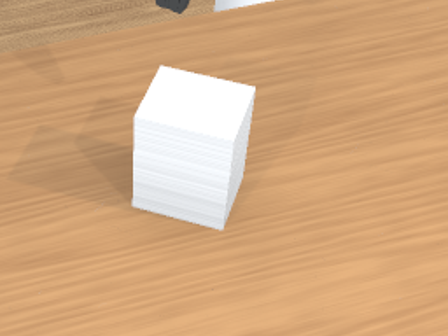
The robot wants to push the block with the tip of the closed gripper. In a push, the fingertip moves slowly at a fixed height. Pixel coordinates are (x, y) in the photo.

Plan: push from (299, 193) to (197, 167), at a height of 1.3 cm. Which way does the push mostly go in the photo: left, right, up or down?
left

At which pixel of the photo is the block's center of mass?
(191, 148)

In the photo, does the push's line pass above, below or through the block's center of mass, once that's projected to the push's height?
Above it

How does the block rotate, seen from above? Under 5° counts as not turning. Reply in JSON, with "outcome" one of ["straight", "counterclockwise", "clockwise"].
{"outcome": "counterclockwise"}
